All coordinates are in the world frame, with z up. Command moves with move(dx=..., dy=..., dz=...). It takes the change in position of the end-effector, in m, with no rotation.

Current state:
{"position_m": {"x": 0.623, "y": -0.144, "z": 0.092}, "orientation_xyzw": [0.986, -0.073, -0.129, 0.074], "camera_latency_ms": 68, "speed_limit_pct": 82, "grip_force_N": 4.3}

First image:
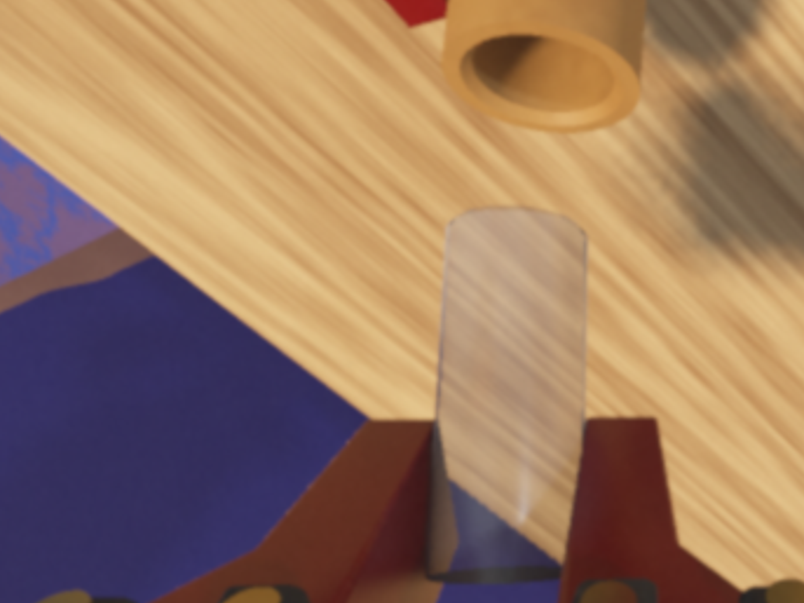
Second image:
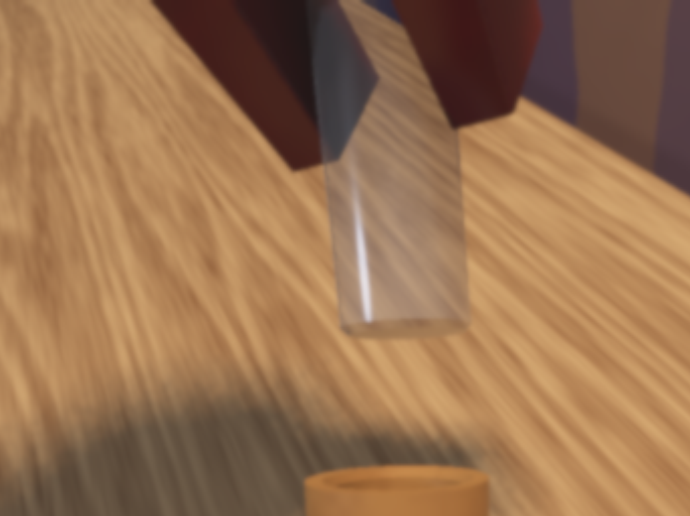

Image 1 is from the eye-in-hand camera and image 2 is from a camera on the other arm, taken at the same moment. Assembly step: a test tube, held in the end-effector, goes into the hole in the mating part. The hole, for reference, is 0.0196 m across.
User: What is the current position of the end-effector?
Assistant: {"x": 0.623, "y": -0.144, "z": 0.092}

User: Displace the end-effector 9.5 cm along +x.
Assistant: move(dx=0.095, dy=0.000, dz=0.000)
